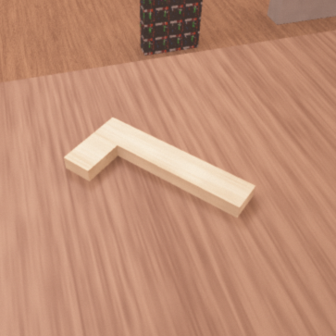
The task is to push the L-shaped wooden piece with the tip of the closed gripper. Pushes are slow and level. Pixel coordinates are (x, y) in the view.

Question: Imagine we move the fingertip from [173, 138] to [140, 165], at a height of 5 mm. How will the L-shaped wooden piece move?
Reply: It slides, and turns counterclockwise by about 20° (seen from above).
